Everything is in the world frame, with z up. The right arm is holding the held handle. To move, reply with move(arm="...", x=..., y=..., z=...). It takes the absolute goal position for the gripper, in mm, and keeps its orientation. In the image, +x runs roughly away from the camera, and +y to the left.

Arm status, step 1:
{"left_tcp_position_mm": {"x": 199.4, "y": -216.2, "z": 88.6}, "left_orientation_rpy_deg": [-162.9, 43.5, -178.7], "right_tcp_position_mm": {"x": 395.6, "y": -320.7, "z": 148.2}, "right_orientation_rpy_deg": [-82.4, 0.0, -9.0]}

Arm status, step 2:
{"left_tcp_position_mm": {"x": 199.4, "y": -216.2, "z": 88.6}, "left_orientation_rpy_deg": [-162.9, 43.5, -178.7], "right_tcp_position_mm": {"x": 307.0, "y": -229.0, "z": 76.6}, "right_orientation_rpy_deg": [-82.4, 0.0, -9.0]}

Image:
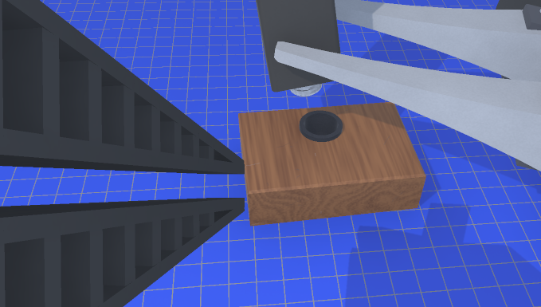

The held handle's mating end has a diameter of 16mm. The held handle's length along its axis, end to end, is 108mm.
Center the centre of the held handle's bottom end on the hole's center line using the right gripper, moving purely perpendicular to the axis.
move(arm="right", x=302.3, y=-237.0, z=76.6)
